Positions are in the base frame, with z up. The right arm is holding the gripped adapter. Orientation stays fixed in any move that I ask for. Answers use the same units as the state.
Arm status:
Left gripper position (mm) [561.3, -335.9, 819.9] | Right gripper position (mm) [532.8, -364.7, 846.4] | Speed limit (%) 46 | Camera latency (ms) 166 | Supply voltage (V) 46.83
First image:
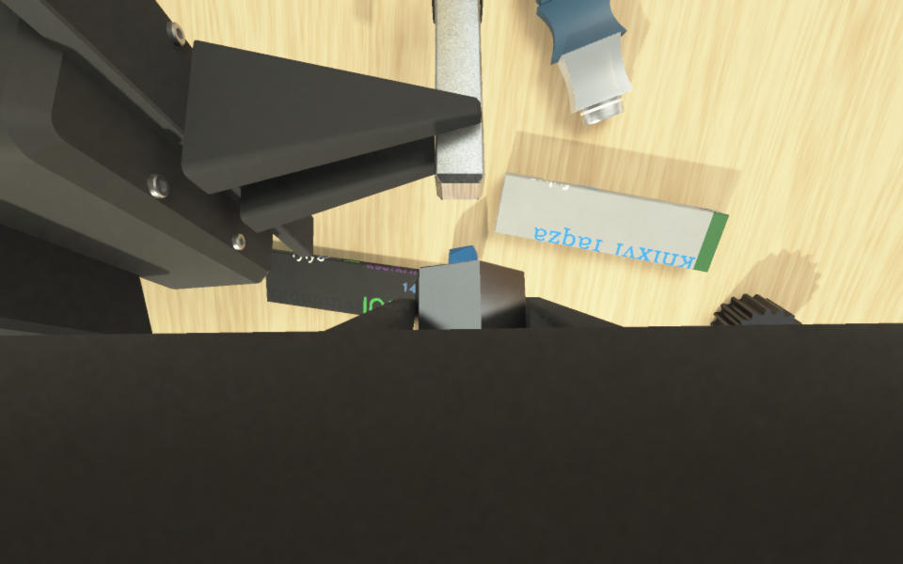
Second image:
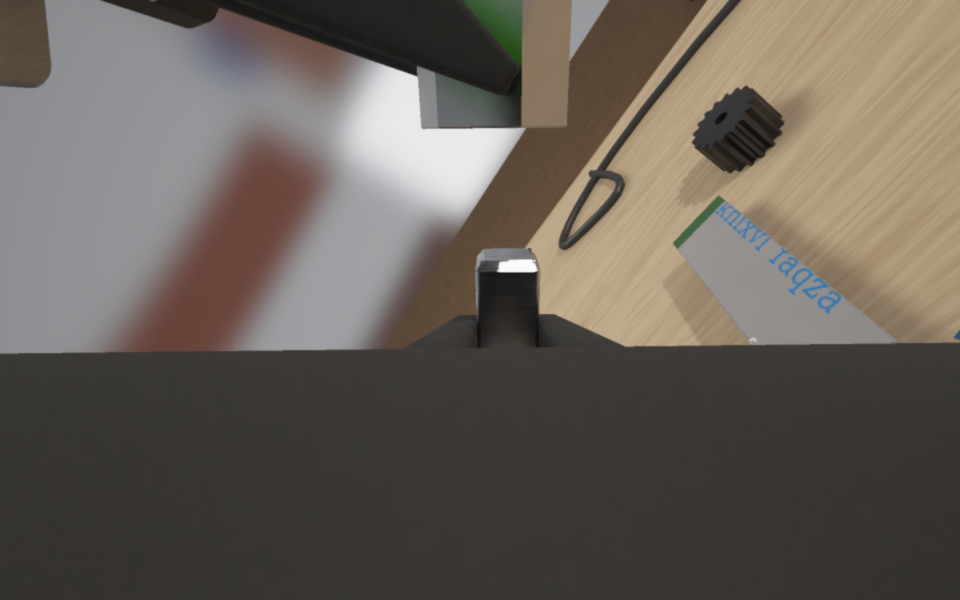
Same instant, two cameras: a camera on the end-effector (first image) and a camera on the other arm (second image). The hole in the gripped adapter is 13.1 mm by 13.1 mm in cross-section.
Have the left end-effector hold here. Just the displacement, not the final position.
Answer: [0.0, 0.0, 0.0]
